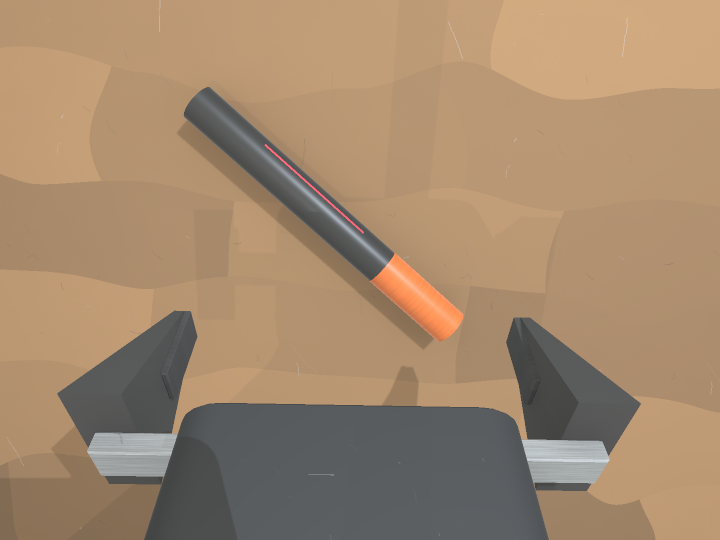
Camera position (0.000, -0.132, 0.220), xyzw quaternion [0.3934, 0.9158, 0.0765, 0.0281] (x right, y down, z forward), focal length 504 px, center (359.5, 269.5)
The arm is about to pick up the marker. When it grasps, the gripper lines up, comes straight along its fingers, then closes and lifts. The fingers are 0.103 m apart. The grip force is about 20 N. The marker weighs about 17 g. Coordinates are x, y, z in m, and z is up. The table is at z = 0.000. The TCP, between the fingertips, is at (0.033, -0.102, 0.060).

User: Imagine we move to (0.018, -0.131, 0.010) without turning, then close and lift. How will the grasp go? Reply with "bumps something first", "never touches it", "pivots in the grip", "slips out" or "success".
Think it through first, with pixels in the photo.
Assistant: Open fingertips: (202, 217) and (451, 222)
Their height above the table: 0.010 m
Way in: clear.
The fingers overlap it by 0.010 m from their tips.
They meet a corner or a slope.
That's too steep for friction to hold.
Answer: slips out

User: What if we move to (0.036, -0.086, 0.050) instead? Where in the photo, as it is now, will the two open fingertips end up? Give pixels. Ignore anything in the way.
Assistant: (232, 352) and (526, 358)

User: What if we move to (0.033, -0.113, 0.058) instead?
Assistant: (168, 298) and (483, 304)
